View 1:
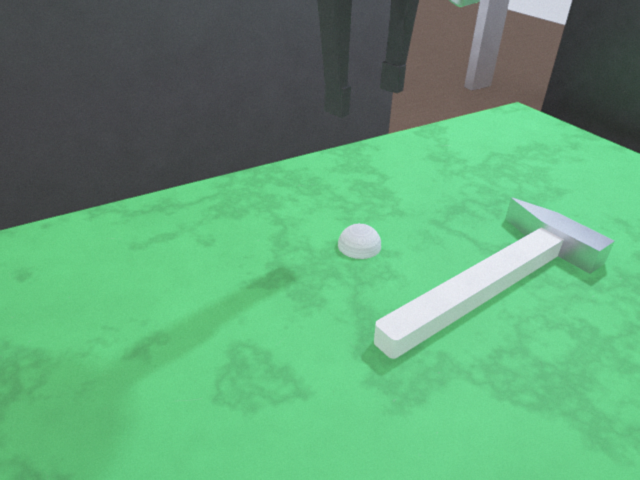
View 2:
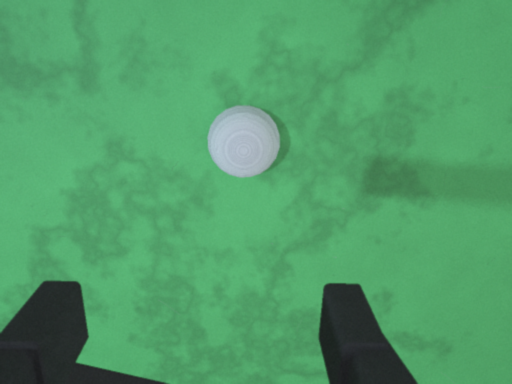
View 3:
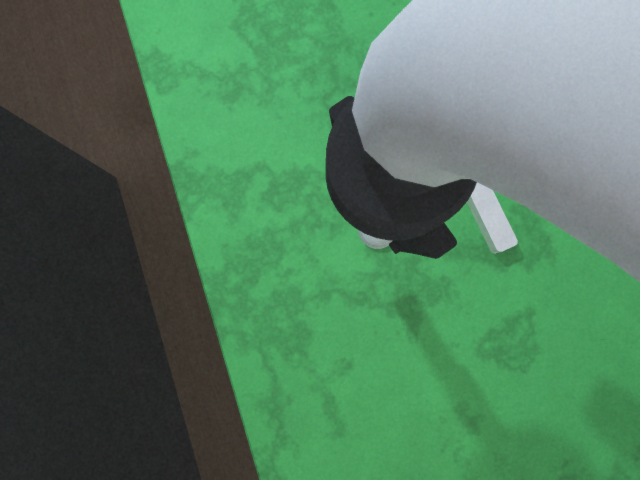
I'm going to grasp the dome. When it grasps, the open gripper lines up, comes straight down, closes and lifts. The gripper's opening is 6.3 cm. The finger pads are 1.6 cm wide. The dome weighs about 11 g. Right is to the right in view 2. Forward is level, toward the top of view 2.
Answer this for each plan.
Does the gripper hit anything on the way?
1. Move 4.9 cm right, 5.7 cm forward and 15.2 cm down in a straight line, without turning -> Yes
